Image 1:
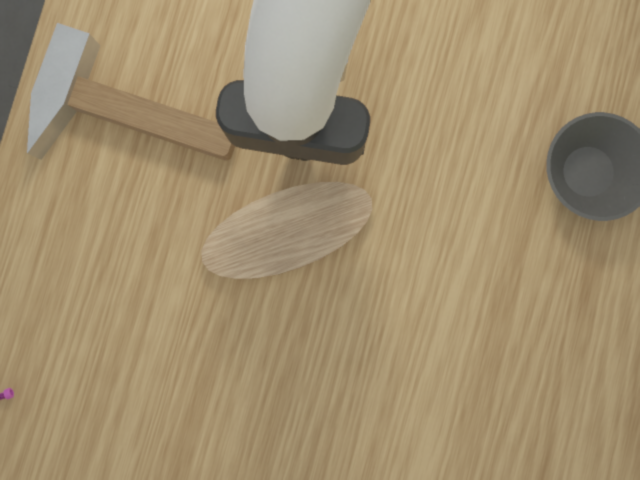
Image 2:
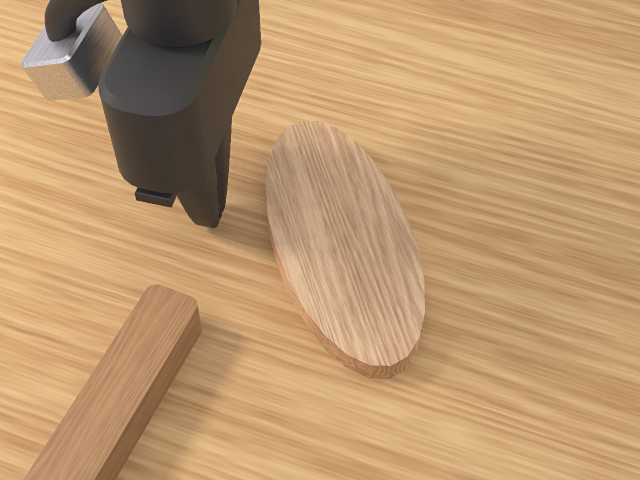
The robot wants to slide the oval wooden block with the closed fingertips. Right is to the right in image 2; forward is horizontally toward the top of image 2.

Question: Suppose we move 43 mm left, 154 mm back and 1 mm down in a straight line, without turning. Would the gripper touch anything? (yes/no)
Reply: yes
